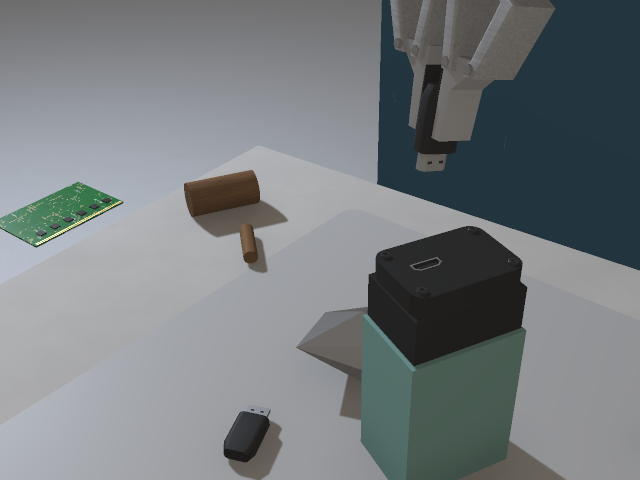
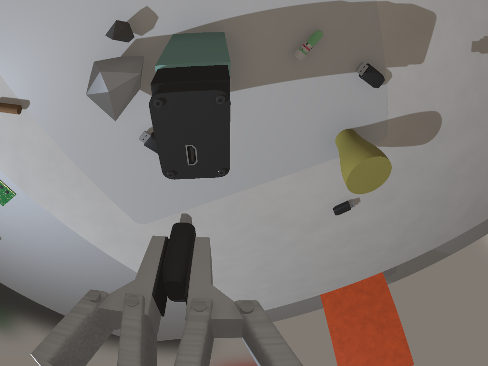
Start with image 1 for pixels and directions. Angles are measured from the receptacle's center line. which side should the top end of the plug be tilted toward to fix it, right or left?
left
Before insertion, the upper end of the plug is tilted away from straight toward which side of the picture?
Right
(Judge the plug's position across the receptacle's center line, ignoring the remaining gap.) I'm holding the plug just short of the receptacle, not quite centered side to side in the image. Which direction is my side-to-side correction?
Rightward.
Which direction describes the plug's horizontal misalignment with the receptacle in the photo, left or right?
Left
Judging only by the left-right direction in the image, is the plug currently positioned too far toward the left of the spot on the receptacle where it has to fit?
Yes
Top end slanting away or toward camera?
away
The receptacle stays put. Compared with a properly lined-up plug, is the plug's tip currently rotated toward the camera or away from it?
The tip is rotated 10° toward the camera.
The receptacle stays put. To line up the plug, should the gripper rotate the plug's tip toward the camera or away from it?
Rotate the tip 10° away from the camera.
